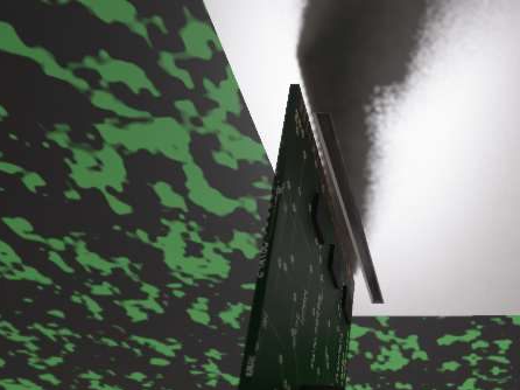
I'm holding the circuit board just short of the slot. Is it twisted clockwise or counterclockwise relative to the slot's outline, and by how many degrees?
Clockwise, 3.1 degrees.
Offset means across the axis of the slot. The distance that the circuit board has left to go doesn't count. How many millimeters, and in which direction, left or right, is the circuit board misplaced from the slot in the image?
6.3 mm, left
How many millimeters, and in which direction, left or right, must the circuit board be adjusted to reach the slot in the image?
6.3 mm, right
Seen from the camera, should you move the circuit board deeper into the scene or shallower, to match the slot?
Deeper
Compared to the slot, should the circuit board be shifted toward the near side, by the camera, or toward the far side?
Toward the far side, 7.5 mm.
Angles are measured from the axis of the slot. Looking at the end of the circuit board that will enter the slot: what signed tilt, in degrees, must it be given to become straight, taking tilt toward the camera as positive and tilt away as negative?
-1.9°
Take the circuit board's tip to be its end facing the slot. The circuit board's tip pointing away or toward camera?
toward
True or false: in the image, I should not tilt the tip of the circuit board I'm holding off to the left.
True
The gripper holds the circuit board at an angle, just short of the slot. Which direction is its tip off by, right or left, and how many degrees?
Left, 2.1 degrees
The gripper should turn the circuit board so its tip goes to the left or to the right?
So the tip goes to the right.
